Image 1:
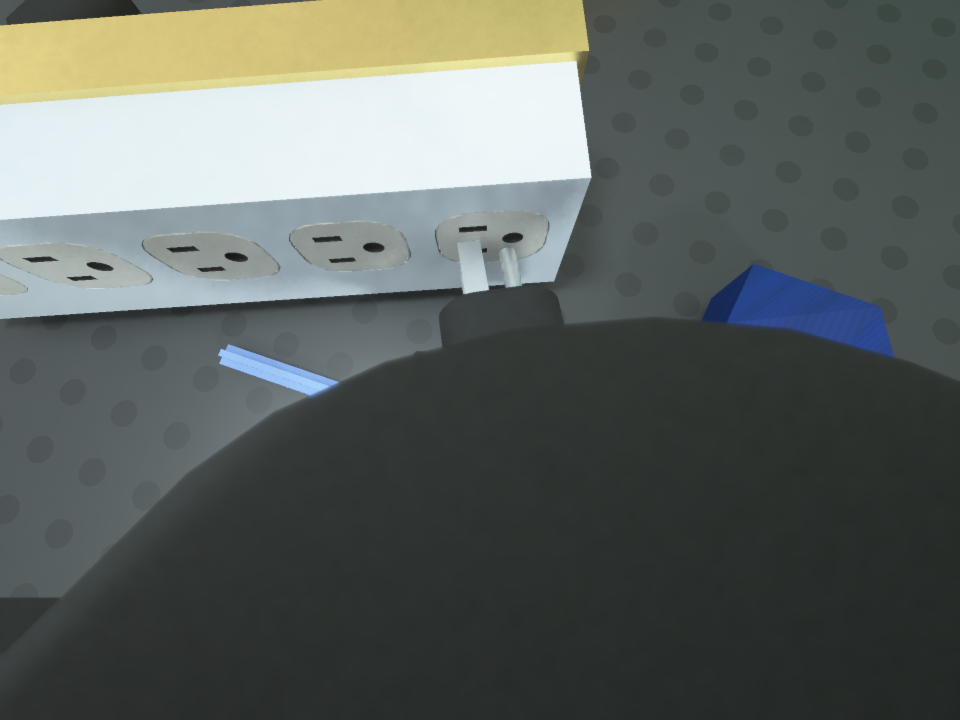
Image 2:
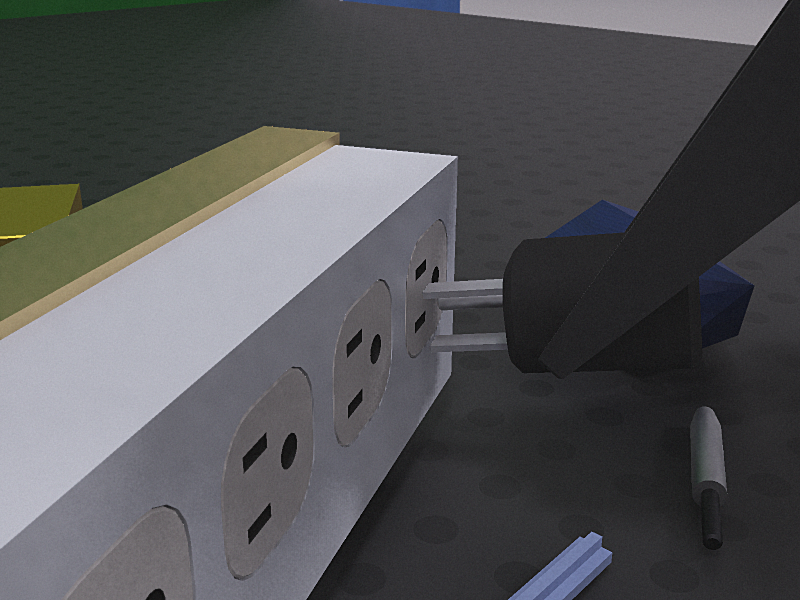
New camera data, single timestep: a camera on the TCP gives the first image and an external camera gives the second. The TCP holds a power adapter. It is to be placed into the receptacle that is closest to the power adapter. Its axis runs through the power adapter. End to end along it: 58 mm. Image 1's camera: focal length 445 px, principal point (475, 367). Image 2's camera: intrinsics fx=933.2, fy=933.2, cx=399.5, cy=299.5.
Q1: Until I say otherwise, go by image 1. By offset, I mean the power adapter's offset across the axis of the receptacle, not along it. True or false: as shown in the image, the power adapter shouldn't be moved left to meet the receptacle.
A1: True

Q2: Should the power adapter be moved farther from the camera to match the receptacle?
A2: No

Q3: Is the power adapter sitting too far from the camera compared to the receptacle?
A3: Yes

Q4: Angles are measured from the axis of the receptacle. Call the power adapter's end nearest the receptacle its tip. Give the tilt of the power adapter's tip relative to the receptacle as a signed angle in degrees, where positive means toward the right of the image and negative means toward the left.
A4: -5.4°

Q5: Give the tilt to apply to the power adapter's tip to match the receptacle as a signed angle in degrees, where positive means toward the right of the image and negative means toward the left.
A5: +5.4°

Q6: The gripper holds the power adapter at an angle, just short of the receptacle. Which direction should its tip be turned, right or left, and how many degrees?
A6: Right, 5.4 degrees

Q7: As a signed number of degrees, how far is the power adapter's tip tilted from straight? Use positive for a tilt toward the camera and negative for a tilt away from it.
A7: -9.3°
